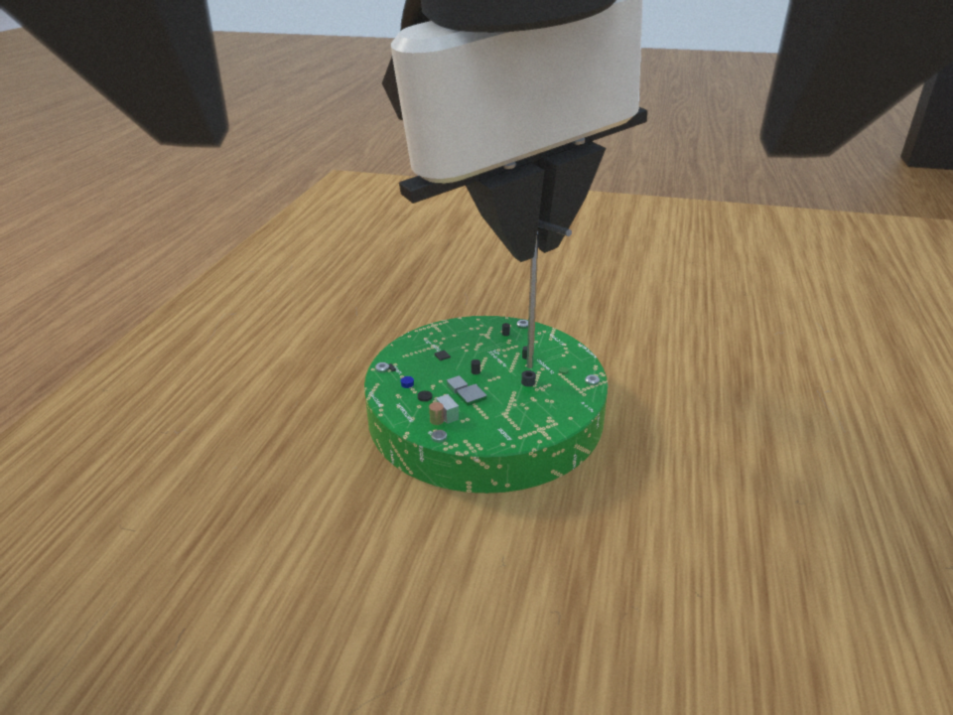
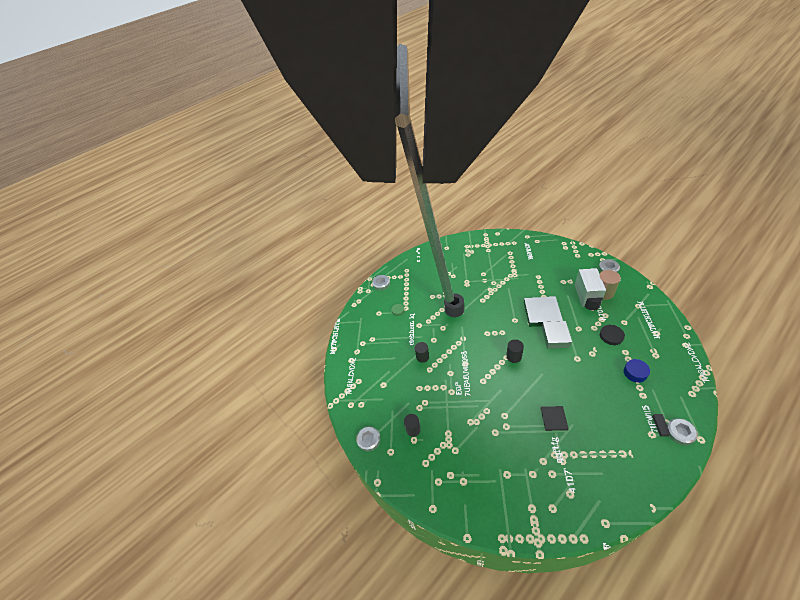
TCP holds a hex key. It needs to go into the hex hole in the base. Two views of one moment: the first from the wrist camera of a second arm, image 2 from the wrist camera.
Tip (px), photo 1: (529, 367)
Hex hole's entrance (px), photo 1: (528, 374)
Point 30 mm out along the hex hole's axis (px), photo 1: (531, 321)
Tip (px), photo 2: (449, 298)
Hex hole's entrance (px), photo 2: (454, 300)
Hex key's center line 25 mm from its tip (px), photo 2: (438, 254)
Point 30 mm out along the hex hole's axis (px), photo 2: (451, 234)
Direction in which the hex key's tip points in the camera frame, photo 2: [0.24, 0.51, 0.82]
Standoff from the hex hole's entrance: 2.8 mm
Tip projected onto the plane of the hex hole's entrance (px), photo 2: (450, 304)
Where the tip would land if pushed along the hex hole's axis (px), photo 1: (529, 372)
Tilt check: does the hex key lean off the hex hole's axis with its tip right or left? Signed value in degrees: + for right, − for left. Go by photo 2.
+6
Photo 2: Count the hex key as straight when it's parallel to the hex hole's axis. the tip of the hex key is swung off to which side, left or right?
right
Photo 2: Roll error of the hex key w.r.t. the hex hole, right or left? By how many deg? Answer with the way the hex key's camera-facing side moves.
Unclear from this view: probably between 13 degrees left and 20 degrees right. A closer look or another angle would help.
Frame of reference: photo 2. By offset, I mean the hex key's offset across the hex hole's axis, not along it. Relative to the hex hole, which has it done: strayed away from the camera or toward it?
toward
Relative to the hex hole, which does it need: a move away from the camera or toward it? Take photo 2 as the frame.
away
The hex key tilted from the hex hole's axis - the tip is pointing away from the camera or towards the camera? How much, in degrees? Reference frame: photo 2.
10 degrees away
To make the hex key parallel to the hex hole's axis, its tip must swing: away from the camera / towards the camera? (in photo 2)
Towards
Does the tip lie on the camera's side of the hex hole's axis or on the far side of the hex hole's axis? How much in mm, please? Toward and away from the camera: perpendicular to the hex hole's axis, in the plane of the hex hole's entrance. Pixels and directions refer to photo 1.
2.0 mm to the far side
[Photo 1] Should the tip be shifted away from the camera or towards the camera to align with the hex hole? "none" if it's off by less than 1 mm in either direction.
Towards
